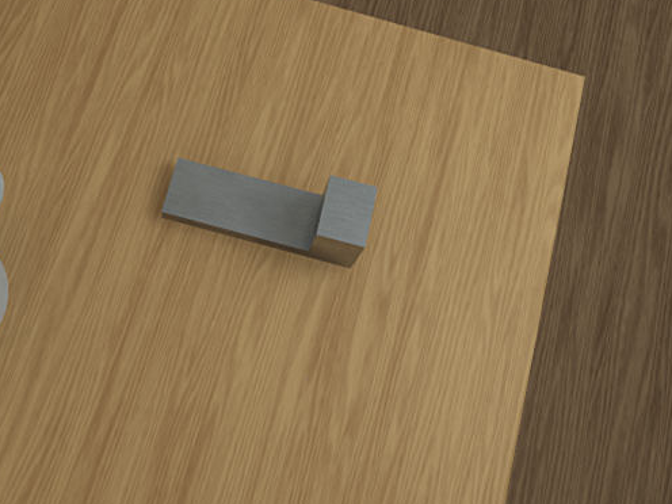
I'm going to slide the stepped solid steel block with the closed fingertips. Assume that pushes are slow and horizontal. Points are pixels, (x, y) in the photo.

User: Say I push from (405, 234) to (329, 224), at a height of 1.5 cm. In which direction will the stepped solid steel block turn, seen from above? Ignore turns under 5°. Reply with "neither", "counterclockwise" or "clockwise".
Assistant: neither
